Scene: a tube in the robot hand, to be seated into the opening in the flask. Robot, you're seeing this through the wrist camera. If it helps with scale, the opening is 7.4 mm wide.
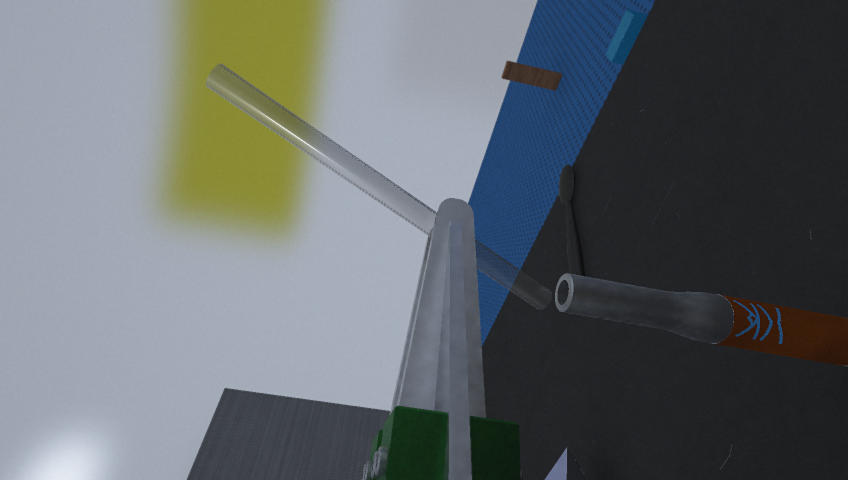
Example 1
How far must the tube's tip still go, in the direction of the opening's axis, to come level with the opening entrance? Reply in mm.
3.9 mm

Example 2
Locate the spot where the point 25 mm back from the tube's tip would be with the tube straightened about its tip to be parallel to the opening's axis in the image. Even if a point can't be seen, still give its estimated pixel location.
x=462, y=286

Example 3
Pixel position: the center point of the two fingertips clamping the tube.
x=449, y=216

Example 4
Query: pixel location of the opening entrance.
x=562, y=292

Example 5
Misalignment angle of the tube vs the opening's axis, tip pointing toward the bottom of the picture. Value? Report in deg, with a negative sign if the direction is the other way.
22.1

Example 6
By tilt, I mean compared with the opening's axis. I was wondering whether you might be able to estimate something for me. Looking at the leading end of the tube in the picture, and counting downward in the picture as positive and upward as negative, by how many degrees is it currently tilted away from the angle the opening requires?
+22.1°

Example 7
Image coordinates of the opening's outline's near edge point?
x=568, y=293

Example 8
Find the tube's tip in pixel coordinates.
x=544, y=300

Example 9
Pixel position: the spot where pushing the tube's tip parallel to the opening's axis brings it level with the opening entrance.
x=556, y=302

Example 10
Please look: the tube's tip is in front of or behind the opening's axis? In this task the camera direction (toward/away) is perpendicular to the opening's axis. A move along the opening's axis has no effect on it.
behind

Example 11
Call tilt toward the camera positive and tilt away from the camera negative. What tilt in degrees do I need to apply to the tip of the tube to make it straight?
+10.0°

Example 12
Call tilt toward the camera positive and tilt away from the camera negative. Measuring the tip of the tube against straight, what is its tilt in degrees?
-10.0°

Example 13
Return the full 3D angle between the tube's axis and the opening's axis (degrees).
24.1°
